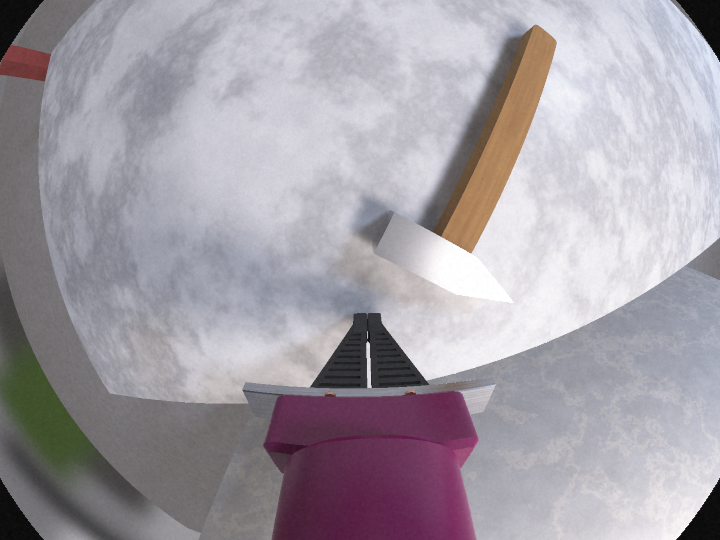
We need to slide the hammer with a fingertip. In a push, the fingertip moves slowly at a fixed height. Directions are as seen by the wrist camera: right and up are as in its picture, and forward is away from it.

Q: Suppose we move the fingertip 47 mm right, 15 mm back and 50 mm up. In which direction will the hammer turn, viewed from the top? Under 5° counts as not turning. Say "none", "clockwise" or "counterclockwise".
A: none
